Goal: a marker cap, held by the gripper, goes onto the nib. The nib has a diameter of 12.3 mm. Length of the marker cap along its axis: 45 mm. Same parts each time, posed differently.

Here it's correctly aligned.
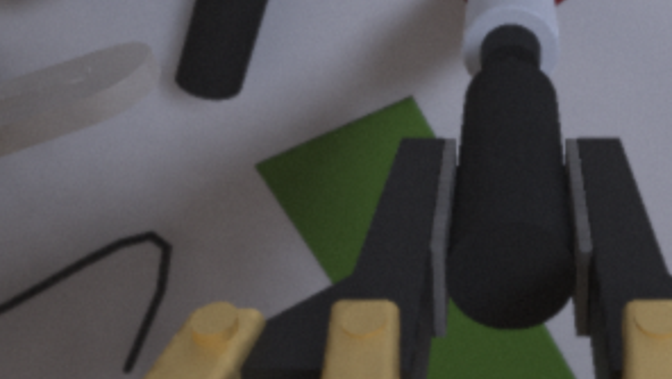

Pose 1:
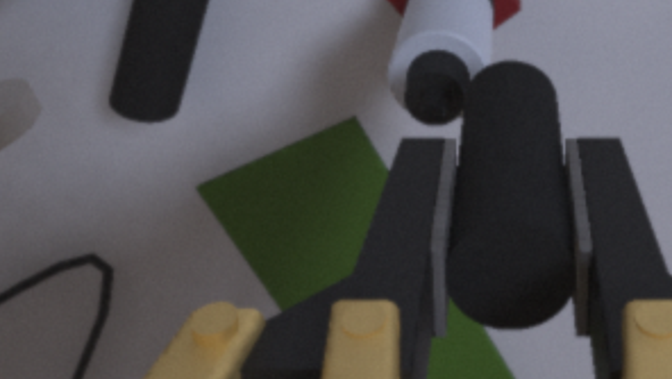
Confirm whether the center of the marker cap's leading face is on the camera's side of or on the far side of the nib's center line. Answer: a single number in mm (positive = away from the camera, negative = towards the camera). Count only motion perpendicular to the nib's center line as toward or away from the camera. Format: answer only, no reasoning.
-4.0

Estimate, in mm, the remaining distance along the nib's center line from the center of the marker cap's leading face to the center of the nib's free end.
0.1 mm

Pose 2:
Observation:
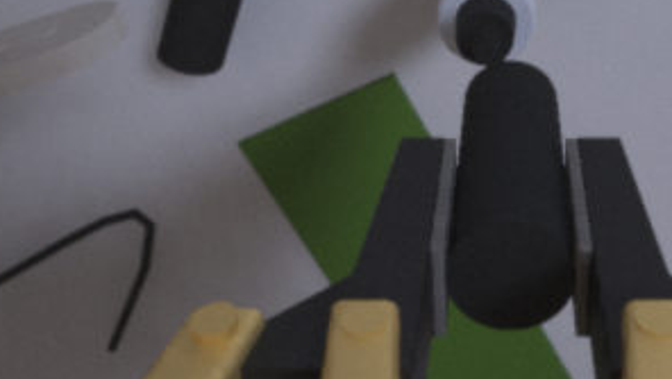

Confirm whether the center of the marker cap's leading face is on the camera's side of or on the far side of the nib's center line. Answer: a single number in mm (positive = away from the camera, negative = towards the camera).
5.1

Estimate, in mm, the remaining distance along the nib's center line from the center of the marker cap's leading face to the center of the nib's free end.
8.9 mm

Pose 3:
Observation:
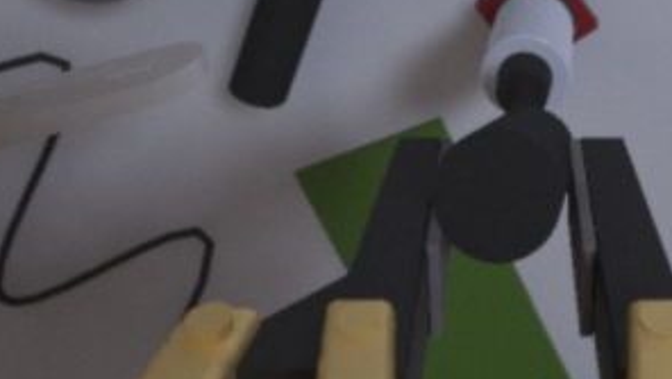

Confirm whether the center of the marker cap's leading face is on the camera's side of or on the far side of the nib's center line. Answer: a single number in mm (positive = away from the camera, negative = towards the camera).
-1.4

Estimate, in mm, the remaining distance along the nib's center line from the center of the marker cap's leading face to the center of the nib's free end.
20.5 mm

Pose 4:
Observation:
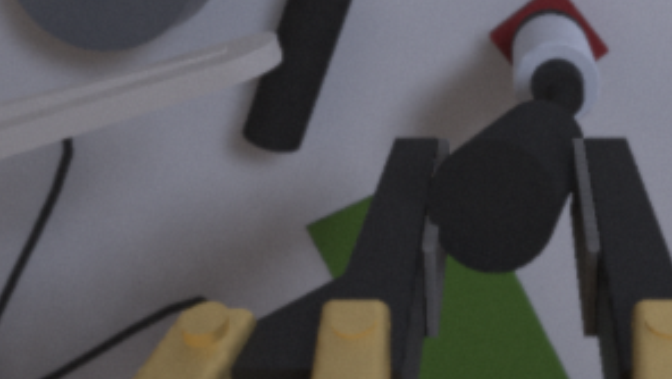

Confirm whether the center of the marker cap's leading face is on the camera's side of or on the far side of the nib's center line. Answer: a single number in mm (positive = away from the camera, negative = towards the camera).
-1.3

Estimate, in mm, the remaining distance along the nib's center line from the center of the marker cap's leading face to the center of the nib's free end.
26.2 mm

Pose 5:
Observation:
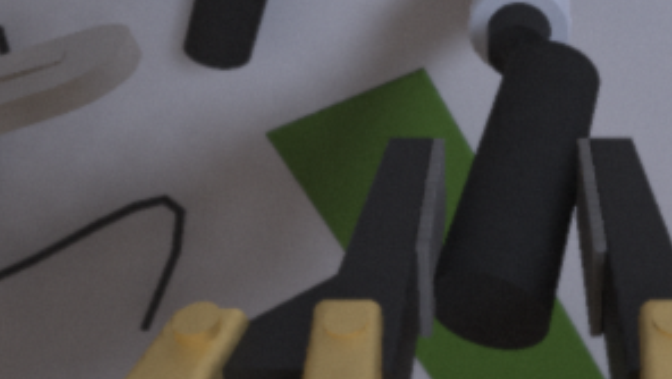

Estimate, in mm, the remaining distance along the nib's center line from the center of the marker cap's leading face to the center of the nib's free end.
2.4 mm

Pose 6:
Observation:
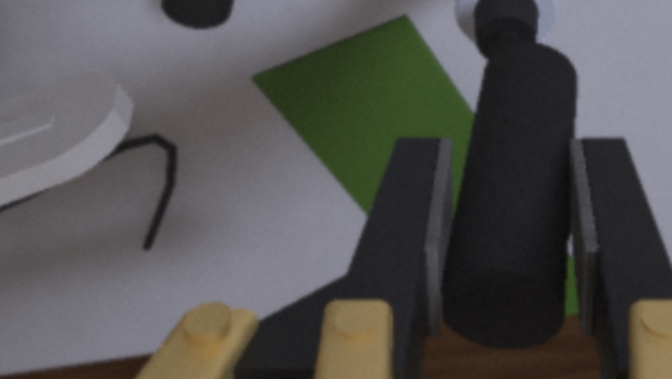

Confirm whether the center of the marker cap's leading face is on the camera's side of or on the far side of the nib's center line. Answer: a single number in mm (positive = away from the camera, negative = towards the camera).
0.9

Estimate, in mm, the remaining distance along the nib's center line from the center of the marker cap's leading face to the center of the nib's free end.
3.4 mm
